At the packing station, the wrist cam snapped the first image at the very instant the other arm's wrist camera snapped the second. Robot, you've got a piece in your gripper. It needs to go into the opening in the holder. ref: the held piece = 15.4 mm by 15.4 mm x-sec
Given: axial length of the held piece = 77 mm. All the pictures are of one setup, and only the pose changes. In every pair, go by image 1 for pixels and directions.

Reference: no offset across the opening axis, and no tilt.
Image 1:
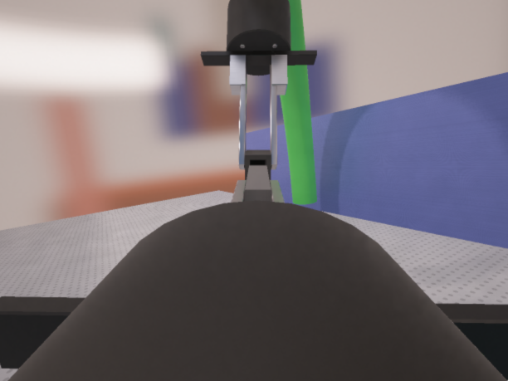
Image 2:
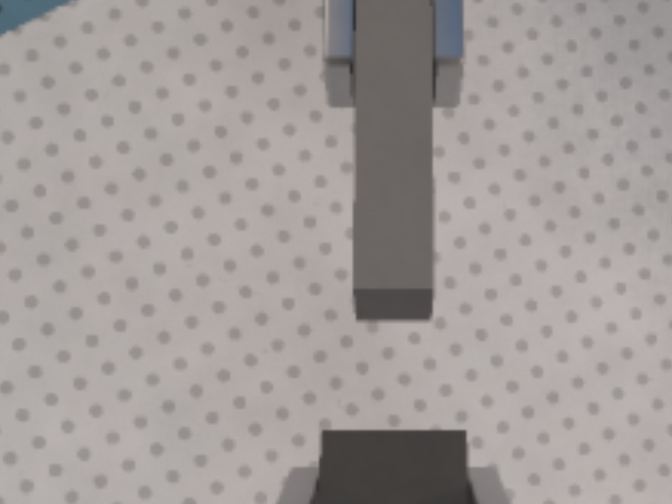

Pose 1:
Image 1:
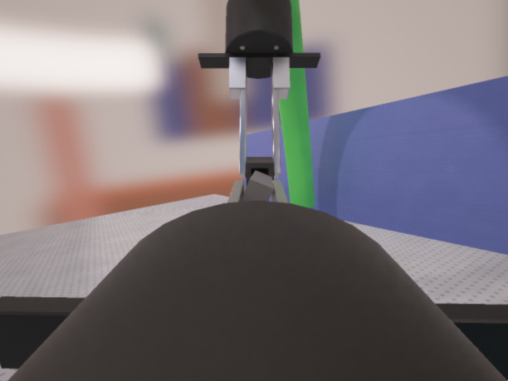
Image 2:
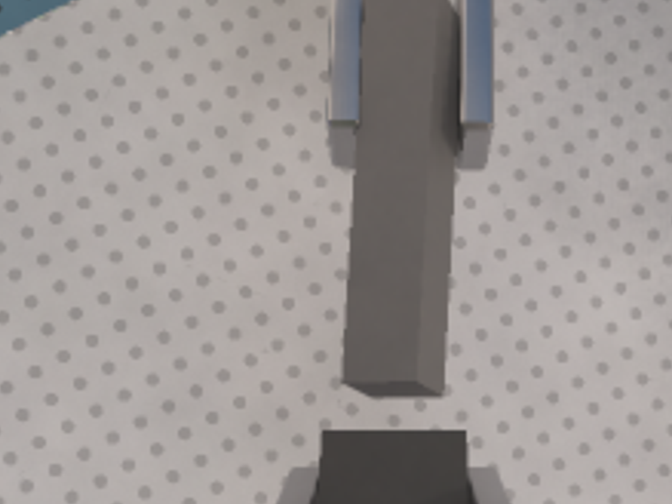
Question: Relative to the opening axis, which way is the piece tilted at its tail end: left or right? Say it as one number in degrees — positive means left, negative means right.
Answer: +3
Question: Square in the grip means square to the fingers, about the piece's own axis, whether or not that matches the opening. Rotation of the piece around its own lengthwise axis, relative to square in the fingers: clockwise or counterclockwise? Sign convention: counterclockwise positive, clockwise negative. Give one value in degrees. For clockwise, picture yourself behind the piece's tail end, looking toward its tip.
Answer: -22

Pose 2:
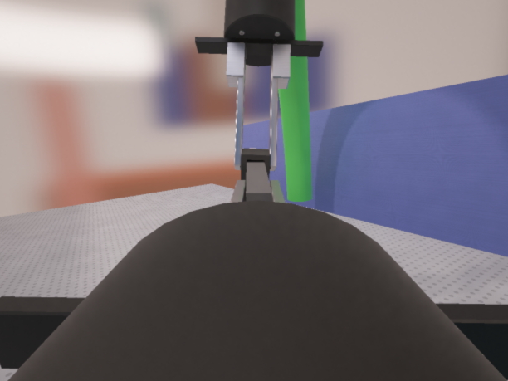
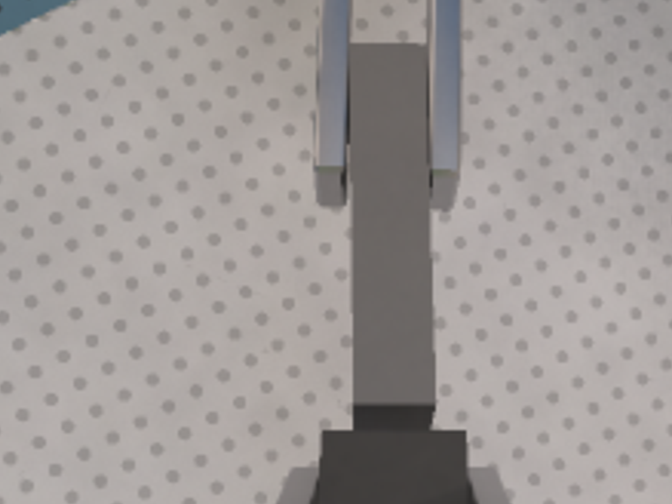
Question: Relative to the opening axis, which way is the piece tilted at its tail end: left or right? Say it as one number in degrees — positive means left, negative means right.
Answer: -1
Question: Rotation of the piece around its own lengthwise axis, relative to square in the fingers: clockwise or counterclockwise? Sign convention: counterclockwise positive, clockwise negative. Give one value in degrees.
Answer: 0

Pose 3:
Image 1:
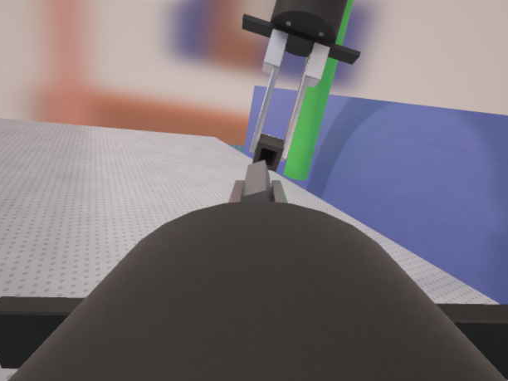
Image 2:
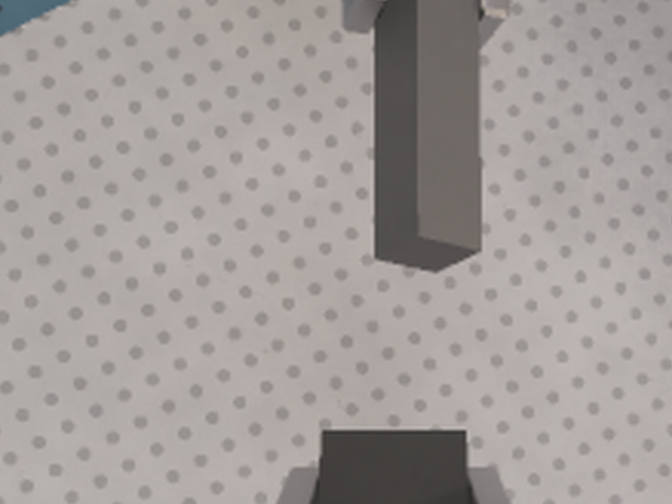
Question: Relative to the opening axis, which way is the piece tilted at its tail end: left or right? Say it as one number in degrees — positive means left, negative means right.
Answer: -2
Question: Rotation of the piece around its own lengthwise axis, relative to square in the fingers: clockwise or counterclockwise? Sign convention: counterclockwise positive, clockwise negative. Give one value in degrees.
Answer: +17

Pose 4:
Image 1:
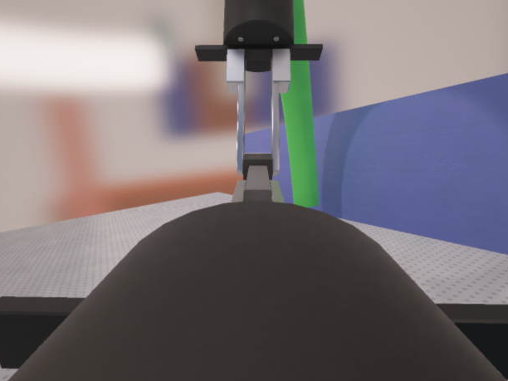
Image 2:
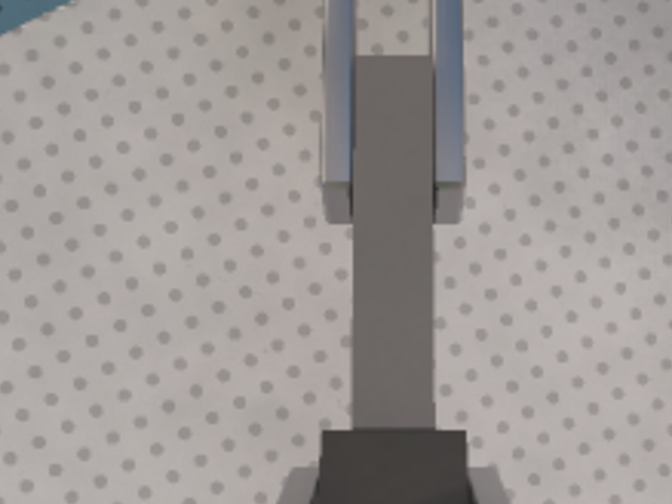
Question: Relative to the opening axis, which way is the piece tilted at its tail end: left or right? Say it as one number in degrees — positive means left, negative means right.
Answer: 0
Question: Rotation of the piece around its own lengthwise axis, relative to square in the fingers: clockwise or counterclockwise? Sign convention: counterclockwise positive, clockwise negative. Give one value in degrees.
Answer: 0
